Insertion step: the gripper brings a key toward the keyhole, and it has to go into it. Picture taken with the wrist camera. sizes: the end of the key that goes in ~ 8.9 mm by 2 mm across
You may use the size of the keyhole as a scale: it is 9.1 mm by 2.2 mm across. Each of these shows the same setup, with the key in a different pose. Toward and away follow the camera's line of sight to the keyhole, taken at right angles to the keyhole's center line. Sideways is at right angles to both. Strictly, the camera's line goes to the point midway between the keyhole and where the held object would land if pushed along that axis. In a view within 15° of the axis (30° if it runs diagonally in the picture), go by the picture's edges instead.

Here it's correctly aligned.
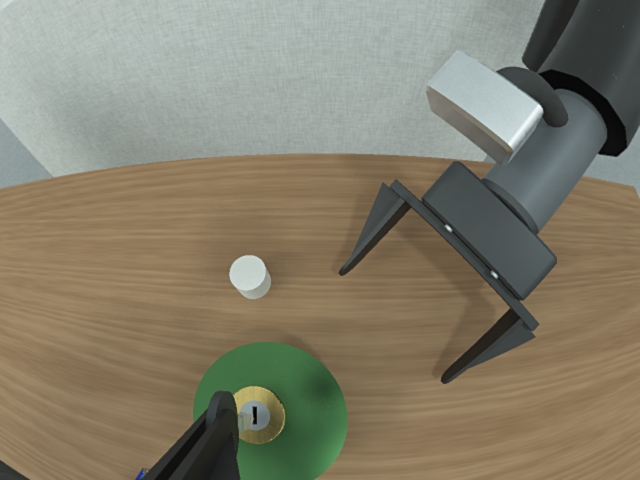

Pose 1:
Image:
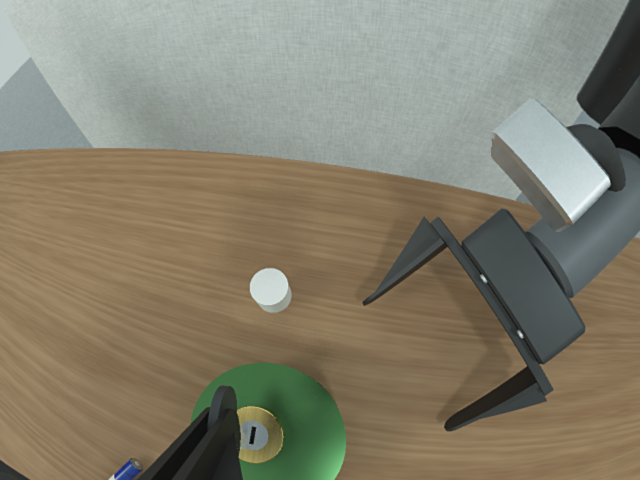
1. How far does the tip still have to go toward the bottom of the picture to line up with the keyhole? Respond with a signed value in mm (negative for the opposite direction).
-1

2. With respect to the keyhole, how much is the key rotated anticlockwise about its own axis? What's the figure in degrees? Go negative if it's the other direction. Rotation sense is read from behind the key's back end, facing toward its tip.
7
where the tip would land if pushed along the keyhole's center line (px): (249, 438)
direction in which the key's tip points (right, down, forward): [-0.04, 0.71, 0.70]

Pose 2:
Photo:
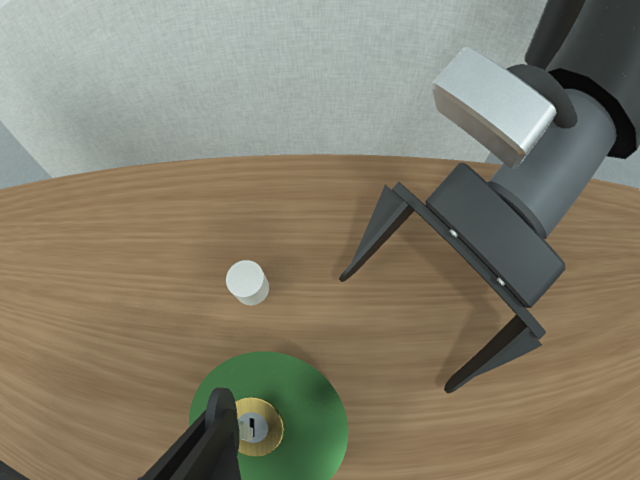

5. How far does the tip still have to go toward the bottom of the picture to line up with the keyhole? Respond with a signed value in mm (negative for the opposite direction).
-1

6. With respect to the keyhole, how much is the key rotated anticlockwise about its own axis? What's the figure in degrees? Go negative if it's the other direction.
2
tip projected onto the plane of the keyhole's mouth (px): (252, 430)
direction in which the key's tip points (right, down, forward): [0.03, 0.61, 0.79]

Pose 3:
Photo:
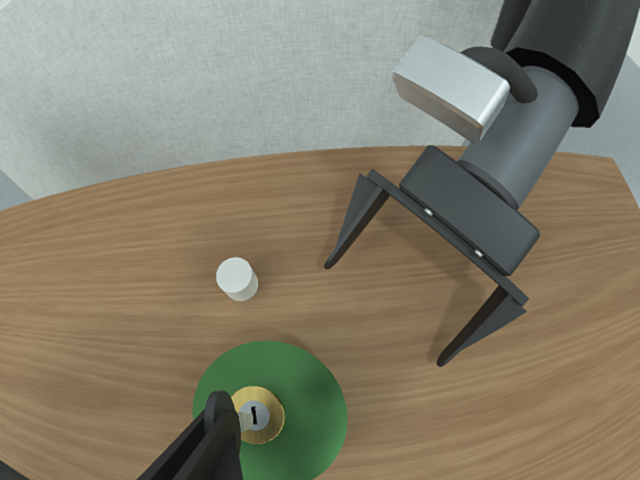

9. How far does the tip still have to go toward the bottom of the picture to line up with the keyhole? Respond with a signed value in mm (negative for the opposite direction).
0

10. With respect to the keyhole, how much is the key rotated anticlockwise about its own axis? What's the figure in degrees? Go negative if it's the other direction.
0
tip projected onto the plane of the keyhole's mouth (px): (254, 415)
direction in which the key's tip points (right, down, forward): [0.02, 0.44, 0.90]

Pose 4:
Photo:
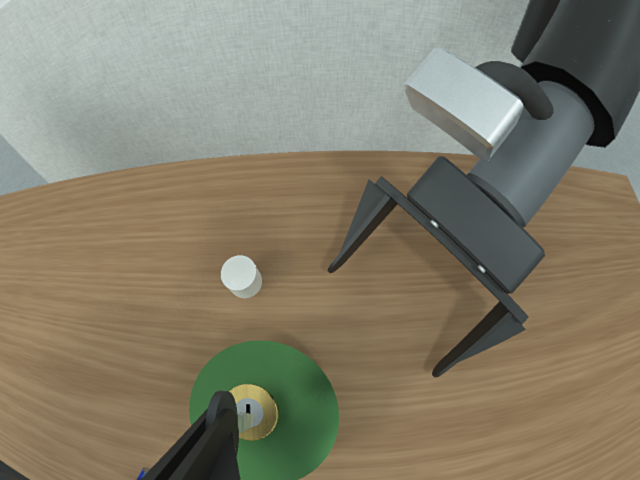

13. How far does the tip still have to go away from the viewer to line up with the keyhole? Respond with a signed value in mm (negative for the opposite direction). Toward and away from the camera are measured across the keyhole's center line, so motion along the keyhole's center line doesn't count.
3

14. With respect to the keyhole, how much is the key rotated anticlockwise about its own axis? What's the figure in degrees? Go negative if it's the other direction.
-2
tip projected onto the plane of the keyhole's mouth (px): (256, 414)
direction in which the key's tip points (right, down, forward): [0.02, 0.44, 0.90]

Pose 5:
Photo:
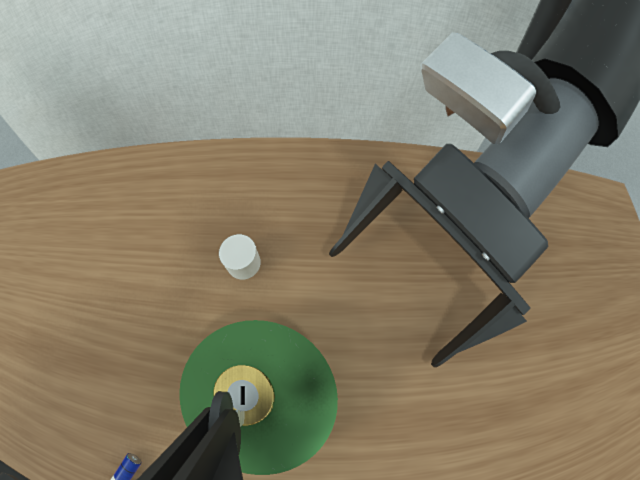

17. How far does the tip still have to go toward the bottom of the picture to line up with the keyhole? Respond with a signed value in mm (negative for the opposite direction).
-8

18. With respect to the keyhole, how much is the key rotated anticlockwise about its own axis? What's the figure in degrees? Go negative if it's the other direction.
0
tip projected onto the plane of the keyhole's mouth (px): (243, 412)
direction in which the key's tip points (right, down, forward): [-0.08, 0.40, 0.91]

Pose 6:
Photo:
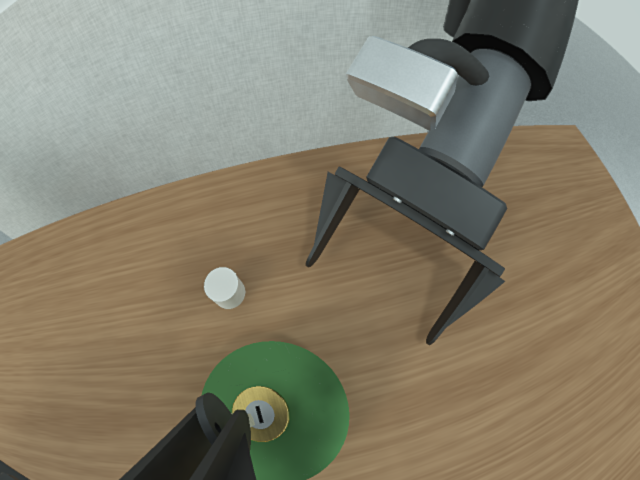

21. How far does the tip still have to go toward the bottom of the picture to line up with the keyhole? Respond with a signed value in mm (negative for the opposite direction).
0

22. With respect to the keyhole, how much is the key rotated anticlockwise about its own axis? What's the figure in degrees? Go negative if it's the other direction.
16
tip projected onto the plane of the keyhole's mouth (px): (256, 414)
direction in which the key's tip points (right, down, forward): [0.02, 0.44, 0.90]

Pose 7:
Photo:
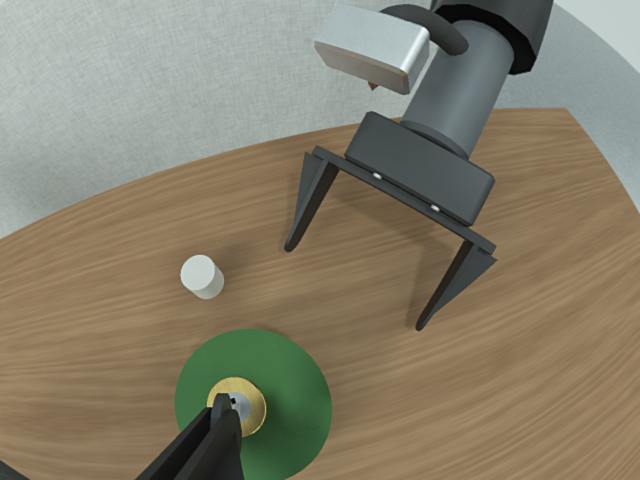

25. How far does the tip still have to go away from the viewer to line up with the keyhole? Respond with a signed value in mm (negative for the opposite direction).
2

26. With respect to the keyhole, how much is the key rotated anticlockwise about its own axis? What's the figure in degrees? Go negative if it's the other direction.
-16
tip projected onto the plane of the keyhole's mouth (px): (238, 405)
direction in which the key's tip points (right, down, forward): [-0.12, 0.30, 0.95]
